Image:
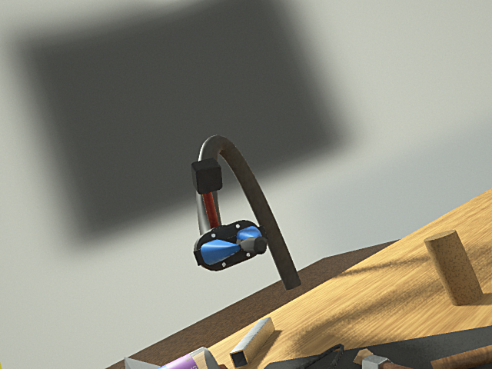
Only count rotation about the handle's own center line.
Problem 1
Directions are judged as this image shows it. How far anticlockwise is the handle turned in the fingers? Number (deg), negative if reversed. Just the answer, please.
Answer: -27

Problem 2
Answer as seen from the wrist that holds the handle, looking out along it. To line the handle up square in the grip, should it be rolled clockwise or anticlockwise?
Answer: clockwise

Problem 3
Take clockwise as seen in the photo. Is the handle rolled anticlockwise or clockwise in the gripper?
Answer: clockwise
